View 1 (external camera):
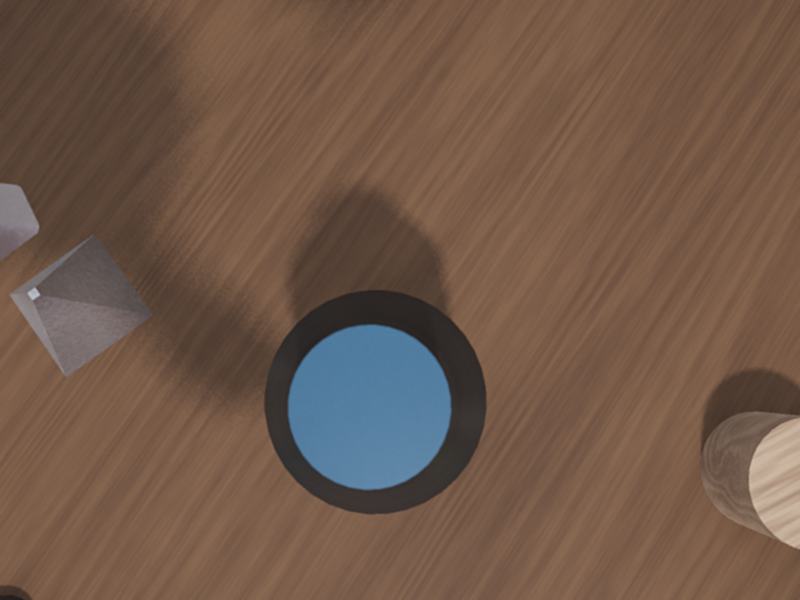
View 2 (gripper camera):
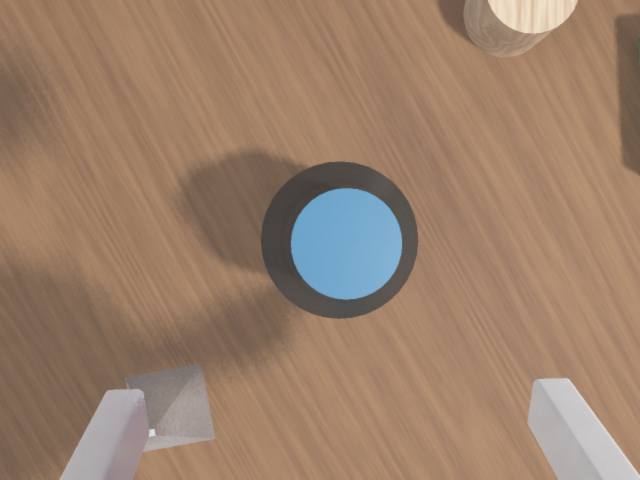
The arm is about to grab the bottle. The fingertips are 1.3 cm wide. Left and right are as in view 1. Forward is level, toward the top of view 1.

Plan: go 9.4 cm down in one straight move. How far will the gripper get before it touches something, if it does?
All the way
